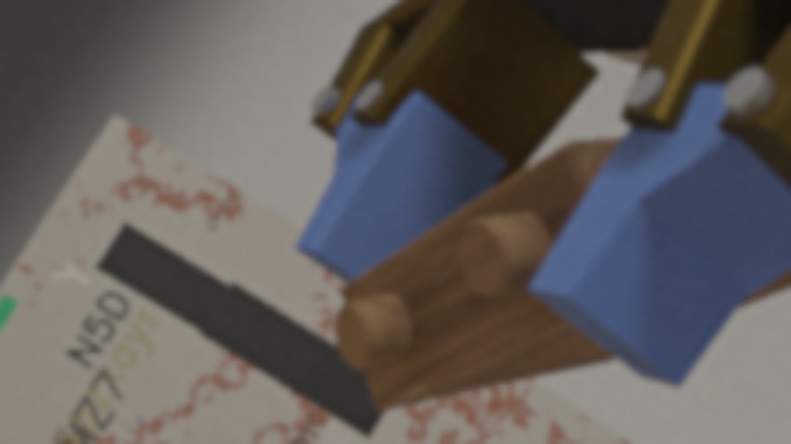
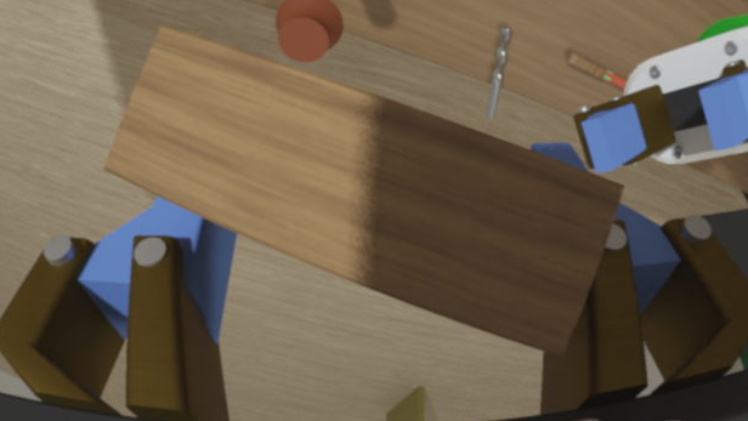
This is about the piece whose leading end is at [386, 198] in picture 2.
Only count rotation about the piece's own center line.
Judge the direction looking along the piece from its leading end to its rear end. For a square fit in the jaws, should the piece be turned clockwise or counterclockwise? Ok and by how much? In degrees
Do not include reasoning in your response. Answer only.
23° clockwise

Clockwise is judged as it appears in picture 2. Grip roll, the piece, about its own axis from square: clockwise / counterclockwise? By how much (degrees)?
23° clockwise

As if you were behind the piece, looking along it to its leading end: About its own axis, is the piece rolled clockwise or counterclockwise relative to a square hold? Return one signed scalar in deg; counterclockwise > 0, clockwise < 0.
-23
